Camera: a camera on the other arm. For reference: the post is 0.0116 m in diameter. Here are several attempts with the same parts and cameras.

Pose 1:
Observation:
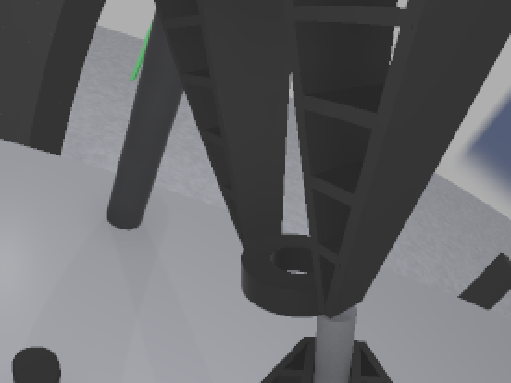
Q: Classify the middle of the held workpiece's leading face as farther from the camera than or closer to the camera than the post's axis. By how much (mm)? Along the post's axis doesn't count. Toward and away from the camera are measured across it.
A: farther, 6.8 mm
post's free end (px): (337, 309)
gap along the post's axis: 3.1 mm

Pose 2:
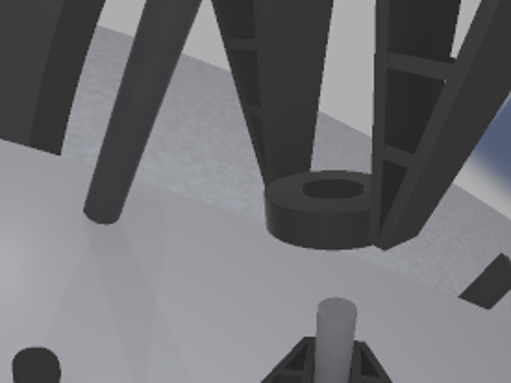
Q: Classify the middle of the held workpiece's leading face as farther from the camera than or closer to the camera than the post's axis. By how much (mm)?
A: closer, 3.3 mm
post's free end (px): (337, 309)
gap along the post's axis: 29.3 mm

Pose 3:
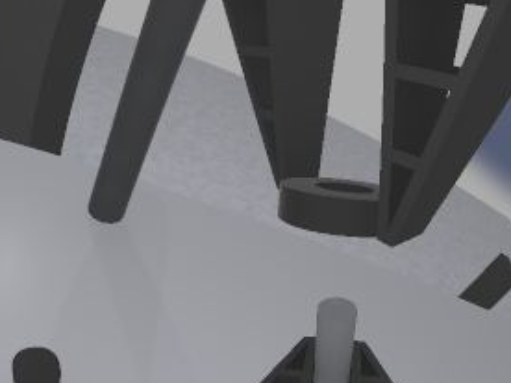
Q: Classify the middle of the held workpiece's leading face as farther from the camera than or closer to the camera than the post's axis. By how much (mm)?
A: farther, 1.9 mm
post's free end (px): (337, 309)
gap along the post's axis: 27.3 mm

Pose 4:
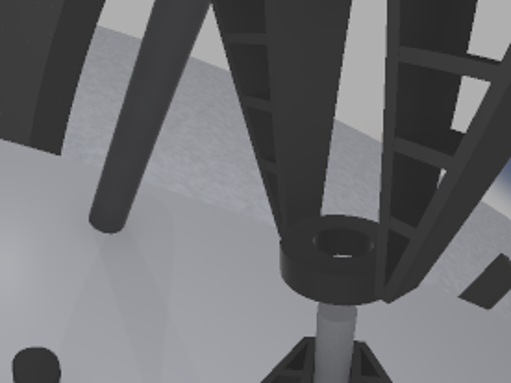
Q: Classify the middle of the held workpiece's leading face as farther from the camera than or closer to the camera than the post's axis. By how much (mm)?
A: 0.0 mm
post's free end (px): (337, 309)
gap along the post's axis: 13.5 mm

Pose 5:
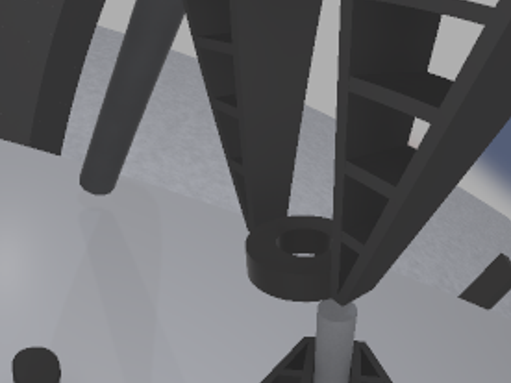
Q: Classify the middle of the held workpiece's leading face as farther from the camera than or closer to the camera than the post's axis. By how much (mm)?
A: farther, 5.6 mm
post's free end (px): (337, 309)
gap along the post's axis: 9.9 mm

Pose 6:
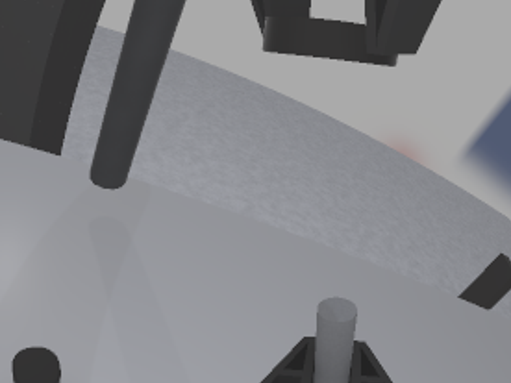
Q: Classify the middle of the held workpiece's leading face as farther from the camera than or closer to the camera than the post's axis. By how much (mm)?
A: farther, 12.7 mm
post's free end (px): (337, 309)
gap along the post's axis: 67.4 mm

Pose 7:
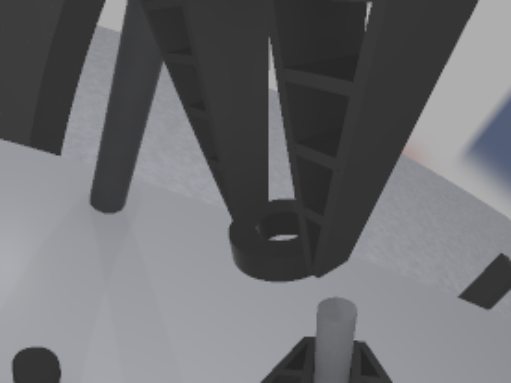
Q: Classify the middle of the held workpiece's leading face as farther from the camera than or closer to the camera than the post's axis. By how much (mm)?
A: farther, 17.6 mm
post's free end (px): (337, 309)
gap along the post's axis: 9.1 mm

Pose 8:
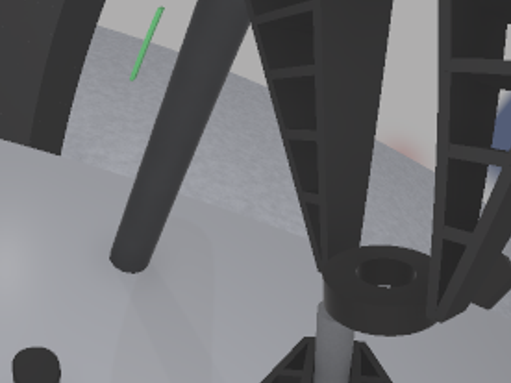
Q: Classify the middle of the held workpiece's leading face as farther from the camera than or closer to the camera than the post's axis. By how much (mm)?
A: closer, 4.9 mm
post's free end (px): (337, 309)
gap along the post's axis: 8.8 mm
